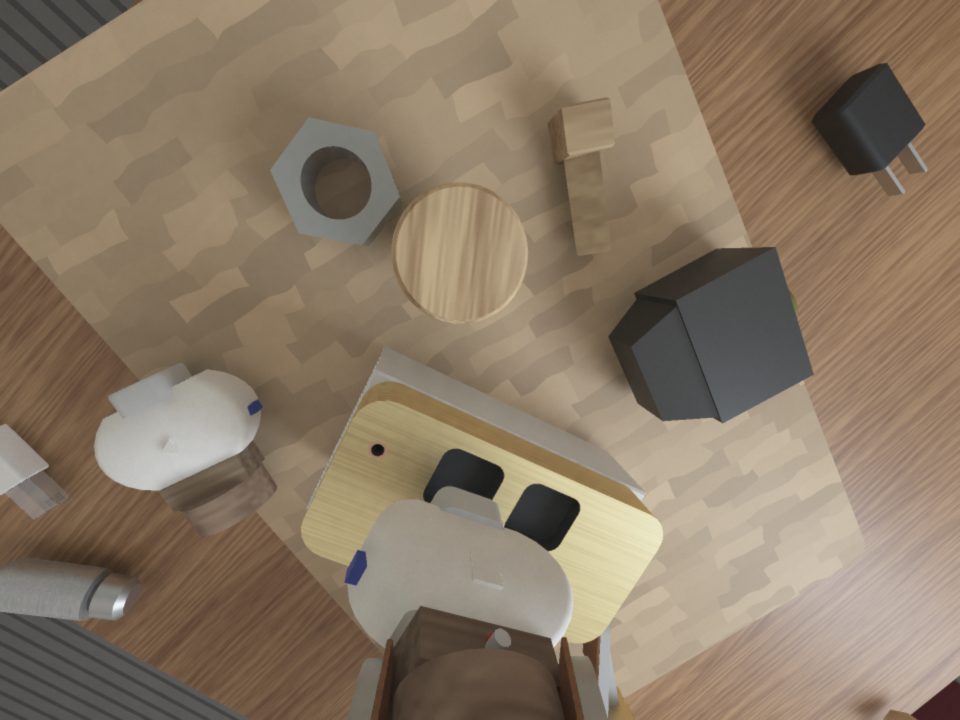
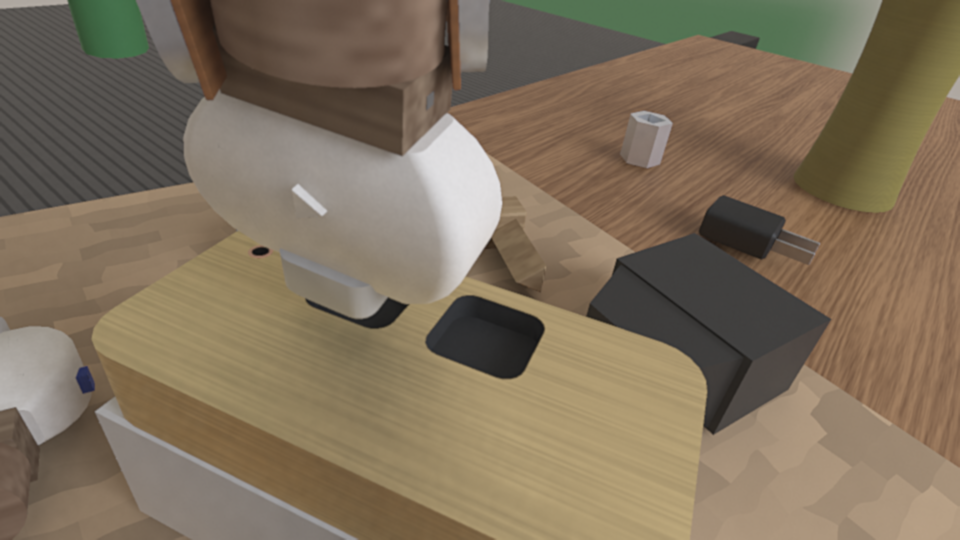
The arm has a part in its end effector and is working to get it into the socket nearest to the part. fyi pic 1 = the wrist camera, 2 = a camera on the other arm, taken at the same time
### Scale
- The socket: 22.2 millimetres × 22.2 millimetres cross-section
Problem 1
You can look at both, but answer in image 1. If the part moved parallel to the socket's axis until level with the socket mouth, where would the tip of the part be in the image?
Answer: (455, 502)
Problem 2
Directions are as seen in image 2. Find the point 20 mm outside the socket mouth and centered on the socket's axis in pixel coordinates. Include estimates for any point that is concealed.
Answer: (364, 215)
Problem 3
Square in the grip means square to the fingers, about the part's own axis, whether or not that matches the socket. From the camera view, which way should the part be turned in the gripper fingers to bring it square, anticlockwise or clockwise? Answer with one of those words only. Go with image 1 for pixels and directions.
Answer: anticlockwise
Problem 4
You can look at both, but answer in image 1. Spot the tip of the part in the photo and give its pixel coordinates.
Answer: (457, 517)
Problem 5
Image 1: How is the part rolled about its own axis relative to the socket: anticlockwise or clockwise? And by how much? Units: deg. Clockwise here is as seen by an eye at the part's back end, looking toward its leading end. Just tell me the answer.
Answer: anticlockwise, 1 deg
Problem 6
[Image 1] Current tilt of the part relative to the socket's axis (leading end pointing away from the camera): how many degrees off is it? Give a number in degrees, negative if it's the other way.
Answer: -9
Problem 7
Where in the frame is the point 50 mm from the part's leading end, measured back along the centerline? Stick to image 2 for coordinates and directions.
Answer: (334, 42)
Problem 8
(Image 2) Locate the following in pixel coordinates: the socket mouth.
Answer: (366, 290)
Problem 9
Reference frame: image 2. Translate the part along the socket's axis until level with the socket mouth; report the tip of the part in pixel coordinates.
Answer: (351, 305)
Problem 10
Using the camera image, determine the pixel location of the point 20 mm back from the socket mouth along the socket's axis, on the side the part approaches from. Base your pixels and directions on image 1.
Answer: (470, 522)
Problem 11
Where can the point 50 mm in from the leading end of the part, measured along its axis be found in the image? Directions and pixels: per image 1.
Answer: (476, 694)
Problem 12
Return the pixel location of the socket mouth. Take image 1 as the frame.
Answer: (463, 485)
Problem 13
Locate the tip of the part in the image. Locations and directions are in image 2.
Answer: (350, 274)
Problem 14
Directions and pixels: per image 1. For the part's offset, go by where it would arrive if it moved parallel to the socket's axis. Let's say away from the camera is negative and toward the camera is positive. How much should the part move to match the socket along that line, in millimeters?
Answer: +5 mm
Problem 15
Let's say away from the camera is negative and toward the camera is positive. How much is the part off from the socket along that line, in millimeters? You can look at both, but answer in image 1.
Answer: -5 mm
